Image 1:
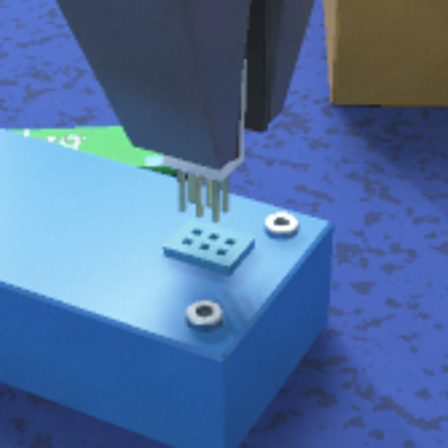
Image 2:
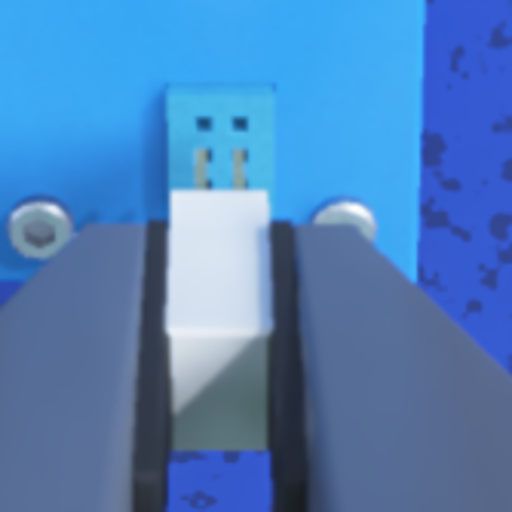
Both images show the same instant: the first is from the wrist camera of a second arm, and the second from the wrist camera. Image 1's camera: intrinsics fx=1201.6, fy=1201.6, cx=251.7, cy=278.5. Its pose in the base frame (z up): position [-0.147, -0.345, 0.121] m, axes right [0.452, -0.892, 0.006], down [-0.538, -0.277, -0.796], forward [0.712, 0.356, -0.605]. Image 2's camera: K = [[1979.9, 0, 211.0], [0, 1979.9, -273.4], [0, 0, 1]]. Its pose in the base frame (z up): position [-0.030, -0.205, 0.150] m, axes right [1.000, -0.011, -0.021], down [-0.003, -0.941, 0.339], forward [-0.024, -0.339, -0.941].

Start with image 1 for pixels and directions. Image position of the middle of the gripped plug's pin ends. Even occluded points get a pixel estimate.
(204, 211)

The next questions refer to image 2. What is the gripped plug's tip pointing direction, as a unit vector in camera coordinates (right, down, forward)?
[0.00, -0.34, 0.94]

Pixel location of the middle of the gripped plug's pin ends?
(219, 185)

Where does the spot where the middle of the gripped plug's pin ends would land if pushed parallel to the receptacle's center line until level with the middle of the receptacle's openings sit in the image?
(220, 148)

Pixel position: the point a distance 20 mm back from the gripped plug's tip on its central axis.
(219, 372)

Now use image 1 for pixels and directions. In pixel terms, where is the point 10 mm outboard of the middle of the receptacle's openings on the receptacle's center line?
(208, 178)

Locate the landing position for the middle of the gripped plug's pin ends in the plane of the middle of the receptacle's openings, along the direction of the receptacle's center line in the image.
(204, 240)

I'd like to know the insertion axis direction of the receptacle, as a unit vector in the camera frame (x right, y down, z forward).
[-0.01, 0.80, 0.61]

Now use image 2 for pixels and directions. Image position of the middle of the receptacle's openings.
(221, 156)

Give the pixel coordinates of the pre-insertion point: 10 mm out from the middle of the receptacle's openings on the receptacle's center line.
(218, 238)

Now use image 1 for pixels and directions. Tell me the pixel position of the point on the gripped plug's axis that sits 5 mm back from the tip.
(203, 178)

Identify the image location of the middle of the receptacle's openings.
(209, 241)

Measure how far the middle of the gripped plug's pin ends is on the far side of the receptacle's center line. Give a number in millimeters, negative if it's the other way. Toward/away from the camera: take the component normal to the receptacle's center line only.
0
